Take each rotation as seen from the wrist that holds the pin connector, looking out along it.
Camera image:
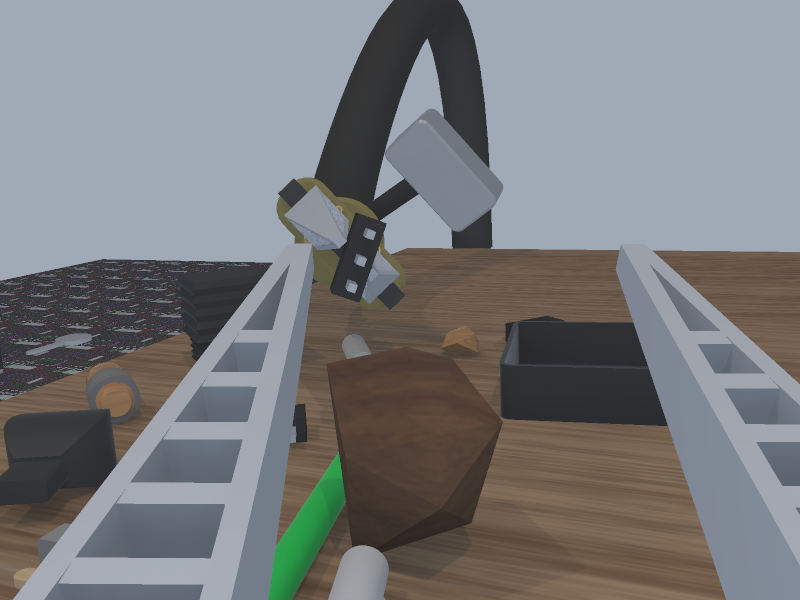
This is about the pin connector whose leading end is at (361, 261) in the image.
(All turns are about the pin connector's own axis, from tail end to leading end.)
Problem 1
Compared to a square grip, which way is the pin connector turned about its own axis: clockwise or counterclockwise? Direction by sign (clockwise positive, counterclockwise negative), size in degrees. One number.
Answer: 28
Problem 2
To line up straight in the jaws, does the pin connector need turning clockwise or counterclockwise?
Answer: counterclockwise
